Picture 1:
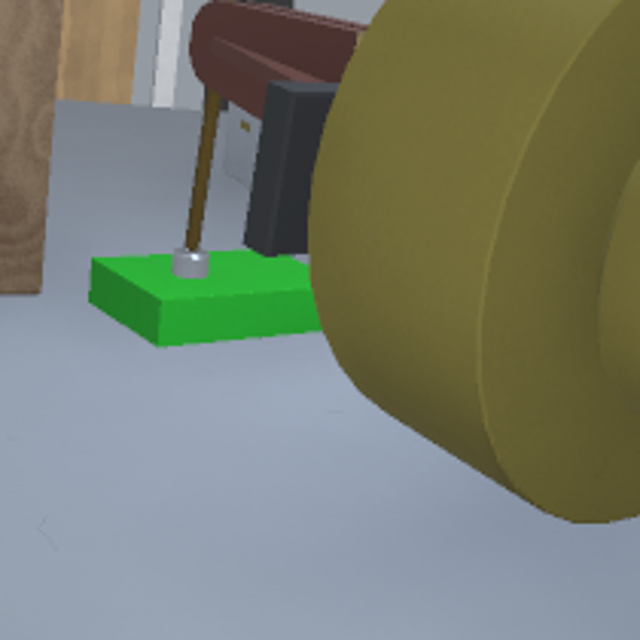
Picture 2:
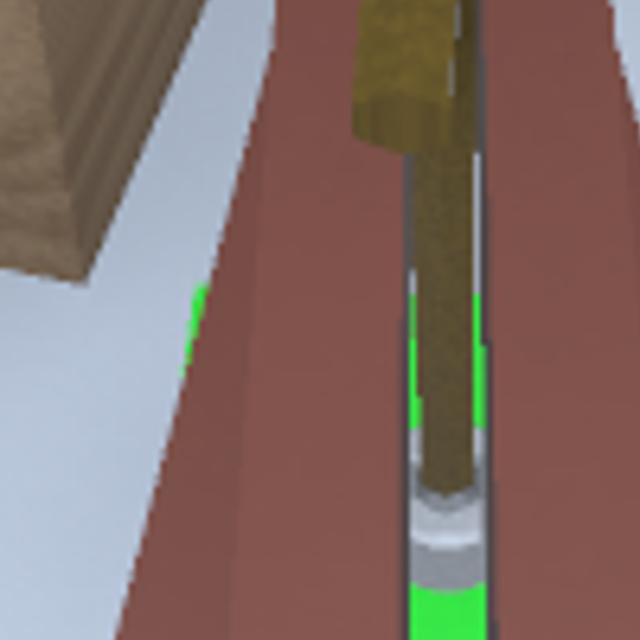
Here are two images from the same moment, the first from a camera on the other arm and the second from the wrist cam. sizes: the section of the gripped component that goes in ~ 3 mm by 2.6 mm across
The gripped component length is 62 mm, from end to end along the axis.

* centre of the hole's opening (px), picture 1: (191, 251)
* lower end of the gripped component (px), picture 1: (191, 248)
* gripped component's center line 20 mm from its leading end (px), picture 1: (205, 150)
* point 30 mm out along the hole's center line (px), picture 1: (206, 100)
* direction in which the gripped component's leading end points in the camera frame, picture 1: [-0.17, 0.96, 0.22]
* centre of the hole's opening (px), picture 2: (447, 478)
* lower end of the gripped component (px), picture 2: (446, 472)
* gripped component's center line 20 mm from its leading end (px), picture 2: (445, 255)
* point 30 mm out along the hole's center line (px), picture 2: (444, 83)
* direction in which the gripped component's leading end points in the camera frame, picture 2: [0.01, 0.64, 0.76]
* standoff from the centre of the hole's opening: 0.05 cm
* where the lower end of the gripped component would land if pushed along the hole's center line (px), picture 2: (446, 477)
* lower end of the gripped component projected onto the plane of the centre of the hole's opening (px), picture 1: (191, 251)
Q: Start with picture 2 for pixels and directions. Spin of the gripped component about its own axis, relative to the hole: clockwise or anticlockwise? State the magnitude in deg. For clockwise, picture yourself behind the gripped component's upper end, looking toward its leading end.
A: Unclear from this view: probably between 19° clockwise and 10° anticlockwise. I'd look again from closer, or from another side.
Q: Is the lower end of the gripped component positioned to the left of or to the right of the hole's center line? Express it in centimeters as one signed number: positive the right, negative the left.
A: 0.00
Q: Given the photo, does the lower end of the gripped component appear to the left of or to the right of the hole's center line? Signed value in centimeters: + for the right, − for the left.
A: 0.00
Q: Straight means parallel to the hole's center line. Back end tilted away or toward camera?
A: toward
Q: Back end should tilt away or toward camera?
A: away
